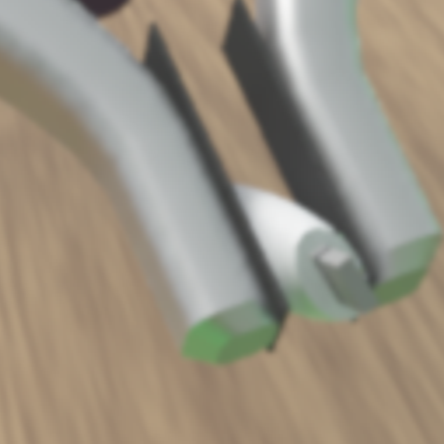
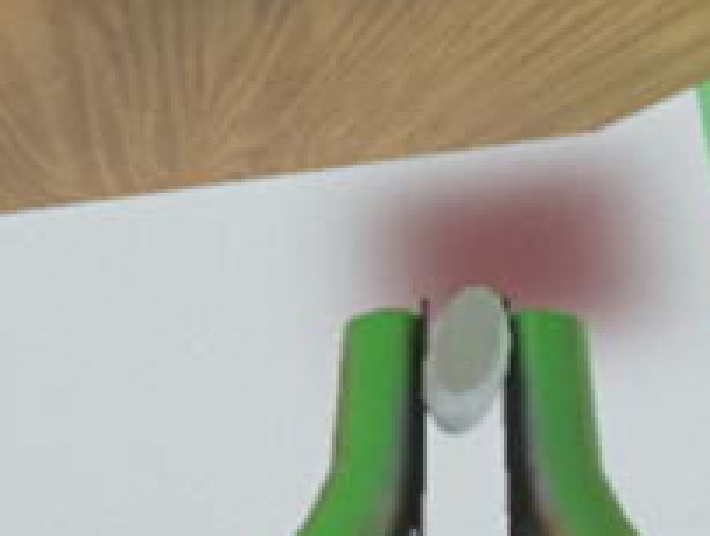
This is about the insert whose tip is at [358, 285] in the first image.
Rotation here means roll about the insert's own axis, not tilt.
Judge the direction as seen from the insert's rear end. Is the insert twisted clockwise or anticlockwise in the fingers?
Clockwise
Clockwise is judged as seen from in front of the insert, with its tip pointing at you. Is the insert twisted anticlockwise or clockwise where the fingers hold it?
Anticlockwise
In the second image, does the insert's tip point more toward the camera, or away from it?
Away
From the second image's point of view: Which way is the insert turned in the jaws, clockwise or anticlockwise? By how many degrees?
Clockwise, 16°
